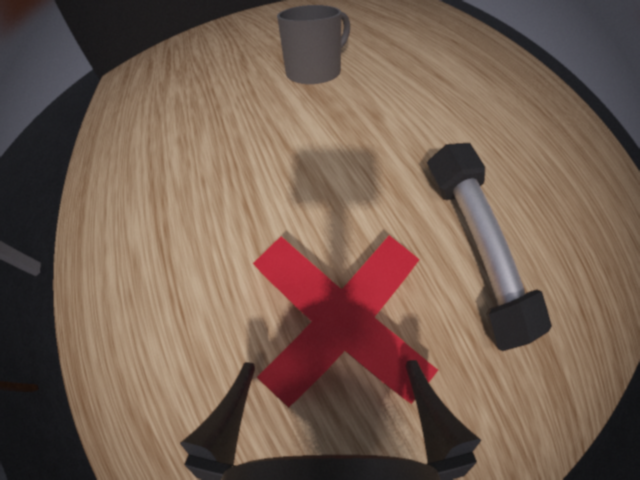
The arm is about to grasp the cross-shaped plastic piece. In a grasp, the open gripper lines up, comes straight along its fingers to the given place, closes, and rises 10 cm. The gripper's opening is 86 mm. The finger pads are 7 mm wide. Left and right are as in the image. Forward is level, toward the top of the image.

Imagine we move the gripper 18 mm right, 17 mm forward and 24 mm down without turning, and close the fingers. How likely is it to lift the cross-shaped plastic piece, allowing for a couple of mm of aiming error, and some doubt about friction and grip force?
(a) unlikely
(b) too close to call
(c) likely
a
